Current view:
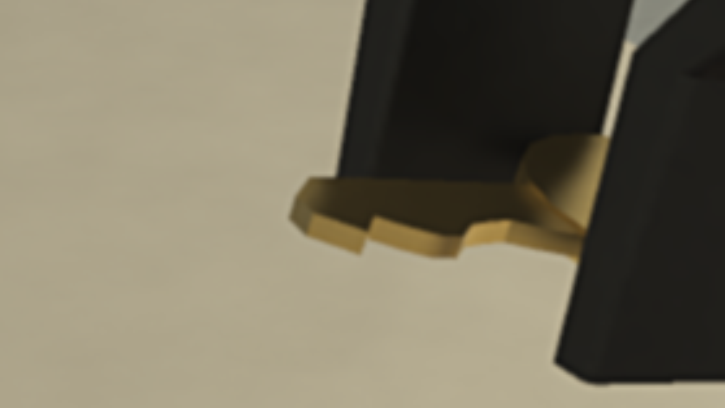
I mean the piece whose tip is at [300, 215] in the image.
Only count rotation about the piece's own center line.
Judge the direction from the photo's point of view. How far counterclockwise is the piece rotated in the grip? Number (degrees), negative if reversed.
-9
